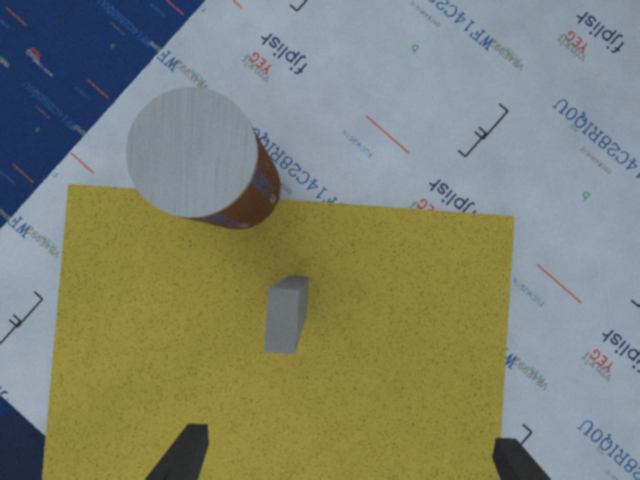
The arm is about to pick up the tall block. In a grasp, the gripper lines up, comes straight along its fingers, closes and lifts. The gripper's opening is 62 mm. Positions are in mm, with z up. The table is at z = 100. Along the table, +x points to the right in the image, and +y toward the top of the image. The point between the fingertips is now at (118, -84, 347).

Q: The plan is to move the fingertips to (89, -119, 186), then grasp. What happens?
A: The fingers miss it, and close on air.
